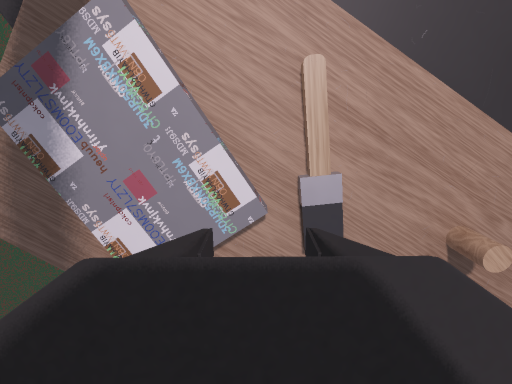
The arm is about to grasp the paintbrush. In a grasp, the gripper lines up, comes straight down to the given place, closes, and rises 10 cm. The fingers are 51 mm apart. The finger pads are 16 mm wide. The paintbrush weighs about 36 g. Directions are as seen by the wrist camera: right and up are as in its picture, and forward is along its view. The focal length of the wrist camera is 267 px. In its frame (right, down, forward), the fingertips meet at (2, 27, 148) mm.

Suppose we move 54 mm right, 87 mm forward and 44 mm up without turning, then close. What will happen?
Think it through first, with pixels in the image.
Open fingertips: (290, 173) and (348, 173)
Their height above the table: 9 mm
Way in: clear.
The fingers overlap it by 4 mm from their tips.
Width at the pads: 36 mm
Once gripped, the pads press on it head-on.
Weight: about 36 g
Center of mass: (319, 173), 2 mm horizontally from the middle of where it's gripped
The pads can hold that.
Answer: It's held firmly, and lifts cleanly.

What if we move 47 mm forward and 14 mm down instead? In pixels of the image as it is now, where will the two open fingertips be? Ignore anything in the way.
(223, 249) and (293, 249)

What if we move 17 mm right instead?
(244, 241) and (336, 241)

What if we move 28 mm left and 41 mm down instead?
(162, 314) and (254, 314)

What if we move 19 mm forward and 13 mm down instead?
(218, 256) and (299, 255)
